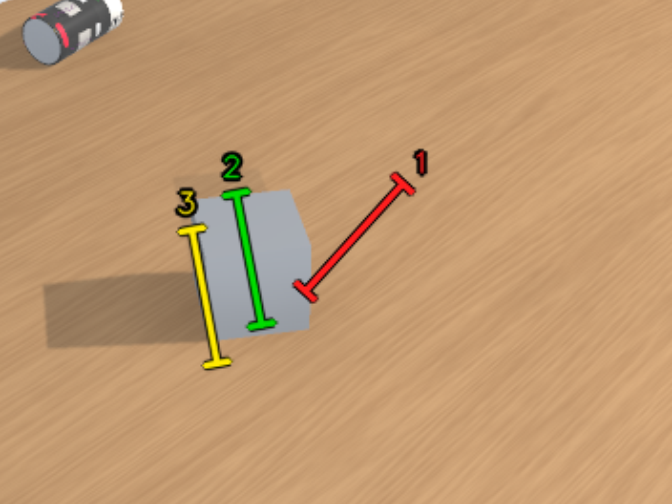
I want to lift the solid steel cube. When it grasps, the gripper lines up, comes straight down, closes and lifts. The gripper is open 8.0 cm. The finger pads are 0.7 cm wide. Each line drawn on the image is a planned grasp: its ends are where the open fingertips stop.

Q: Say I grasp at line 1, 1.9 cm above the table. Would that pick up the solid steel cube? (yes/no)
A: no
